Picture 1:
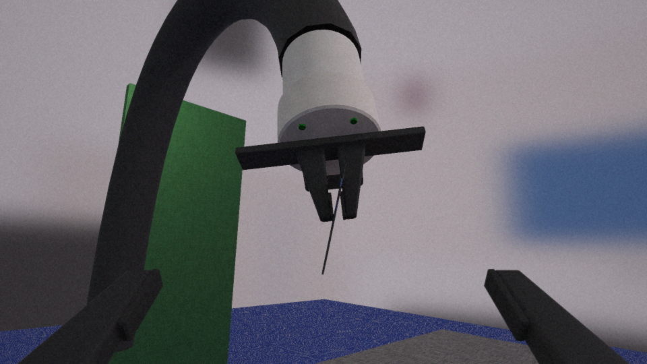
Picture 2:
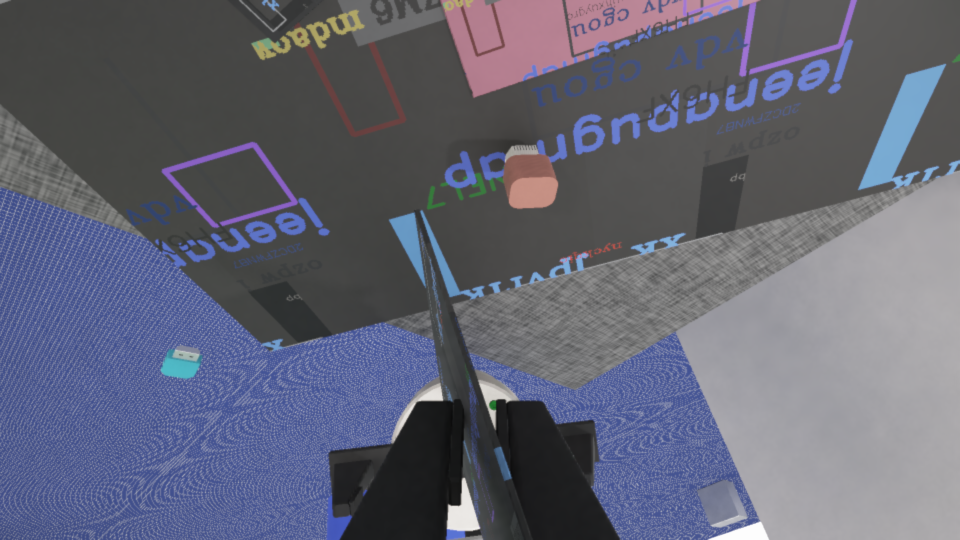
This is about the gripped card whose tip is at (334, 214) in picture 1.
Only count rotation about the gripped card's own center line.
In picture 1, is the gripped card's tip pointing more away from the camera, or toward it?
toward

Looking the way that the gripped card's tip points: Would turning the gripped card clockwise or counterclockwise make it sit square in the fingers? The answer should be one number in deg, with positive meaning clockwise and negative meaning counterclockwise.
18

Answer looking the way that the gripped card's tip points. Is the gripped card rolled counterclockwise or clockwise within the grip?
counterclockwise

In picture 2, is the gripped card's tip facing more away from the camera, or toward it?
away
